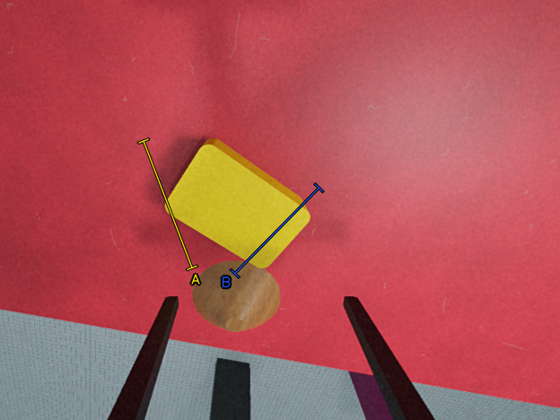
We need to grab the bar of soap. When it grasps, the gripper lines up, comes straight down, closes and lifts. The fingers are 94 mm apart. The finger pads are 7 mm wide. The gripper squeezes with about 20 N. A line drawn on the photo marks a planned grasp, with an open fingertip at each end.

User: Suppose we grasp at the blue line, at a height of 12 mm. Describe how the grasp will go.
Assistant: It's held firmly, and lifts cleanly.
